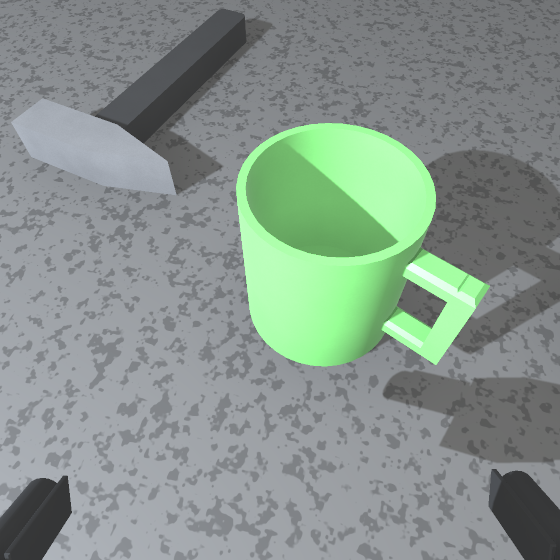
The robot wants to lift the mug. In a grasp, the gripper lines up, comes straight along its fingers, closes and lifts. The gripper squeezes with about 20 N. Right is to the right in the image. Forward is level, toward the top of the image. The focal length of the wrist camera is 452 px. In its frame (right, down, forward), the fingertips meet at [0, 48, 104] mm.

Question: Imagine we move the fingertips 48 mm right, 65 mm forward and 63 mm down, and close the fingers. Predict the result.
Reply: A finger catches its edge, and pushes it aside.
